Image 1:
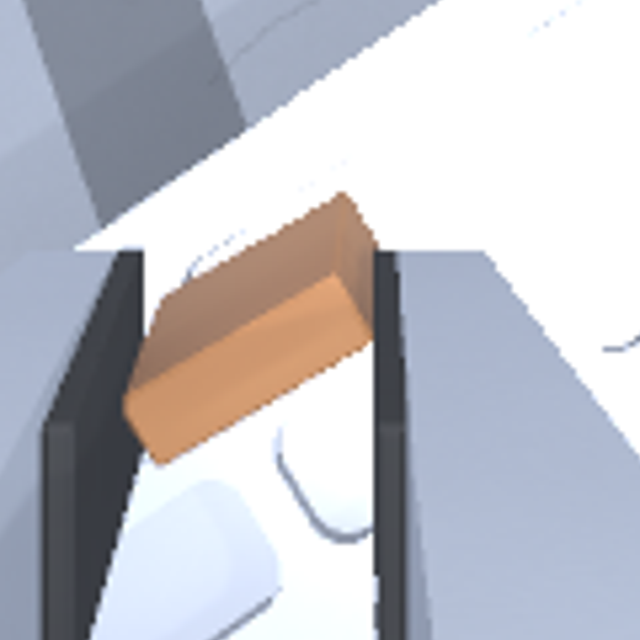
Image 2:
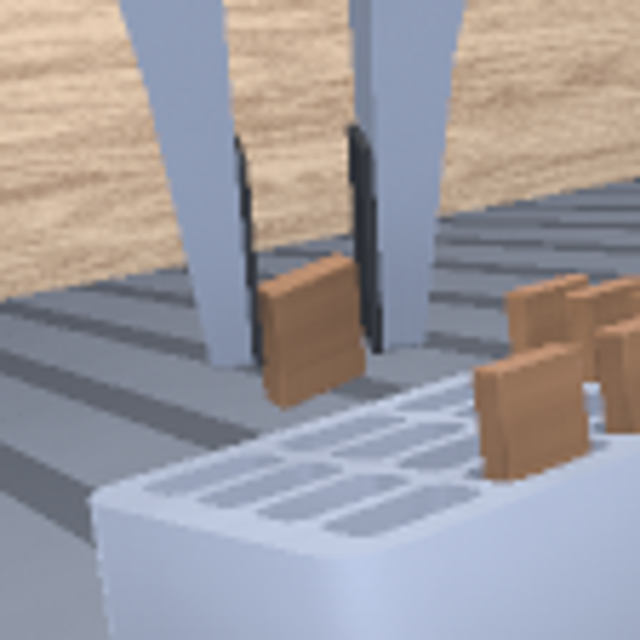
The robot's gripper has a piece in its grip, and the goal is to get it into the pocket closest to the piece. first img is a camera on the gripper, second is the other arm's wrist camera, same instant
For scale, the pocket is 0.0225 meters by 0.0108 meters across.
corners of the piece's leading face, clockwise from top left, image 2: [264, 401], [346, 364], [368, 374], [284, 412]
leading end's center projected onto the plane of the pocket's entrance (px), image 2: [323, 436]
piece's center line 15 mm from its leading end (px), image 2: [308, 303]
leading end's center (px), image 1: [269, 272]
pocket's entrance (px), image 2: [341, 432]
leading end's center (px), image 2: [316, 387]
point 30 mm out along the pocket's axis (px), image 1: [287, 275]
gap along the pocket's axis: 8.0 mm
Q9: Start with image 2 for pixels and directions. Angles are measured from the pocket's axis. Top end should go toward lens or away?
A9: away
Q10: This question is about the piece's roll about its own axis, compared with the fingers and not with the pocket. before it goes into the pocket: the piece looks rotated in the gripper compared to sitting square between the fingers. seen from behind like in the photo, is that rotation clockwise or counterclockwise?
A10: counterclockwise
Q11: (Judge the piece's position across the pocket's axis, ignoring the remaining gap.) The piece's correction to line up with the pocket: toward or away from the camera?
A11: Away
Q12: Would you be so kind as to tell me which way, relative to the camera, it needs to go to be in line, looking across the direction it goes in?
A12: Away from the camera
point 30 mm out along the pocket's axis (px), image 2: [316, 249]
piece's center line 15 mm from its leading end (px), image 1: [252, 344]
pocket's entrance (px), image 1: [316, 260]
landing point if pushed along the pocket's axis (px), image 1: [278, 268]
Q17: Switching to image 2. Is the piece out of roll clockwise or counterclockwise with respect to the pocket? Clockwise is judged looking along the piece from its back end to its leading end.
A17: clockwise
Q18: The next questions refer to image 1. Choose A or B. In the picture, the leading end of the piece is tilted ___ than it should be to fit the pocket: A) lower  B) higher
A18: B
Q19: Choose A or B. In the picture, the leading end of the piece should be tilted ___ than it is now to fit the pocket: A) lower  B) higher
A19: A
